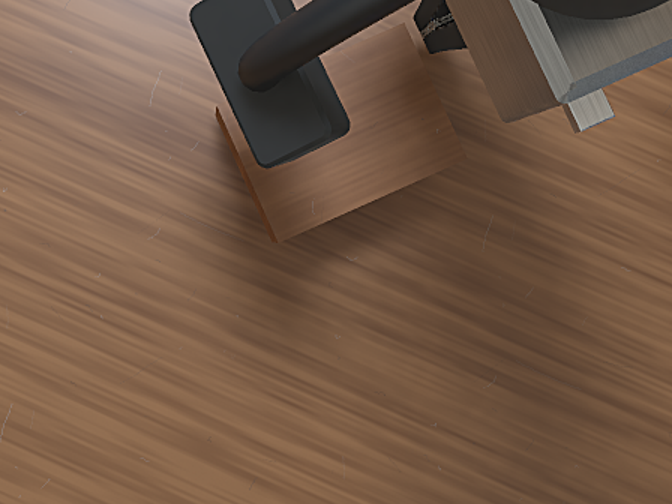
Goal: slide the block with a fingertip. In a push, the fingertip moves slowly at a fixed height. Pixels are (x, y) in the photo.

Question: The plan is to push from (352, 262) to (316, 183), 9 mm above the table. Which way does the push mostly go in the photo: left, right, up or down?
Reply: up

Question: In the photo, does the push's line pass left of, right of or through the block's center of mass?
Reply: Left of it

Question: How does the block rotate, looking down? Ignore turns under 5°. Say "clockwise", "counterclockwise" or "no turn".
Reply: clockwise
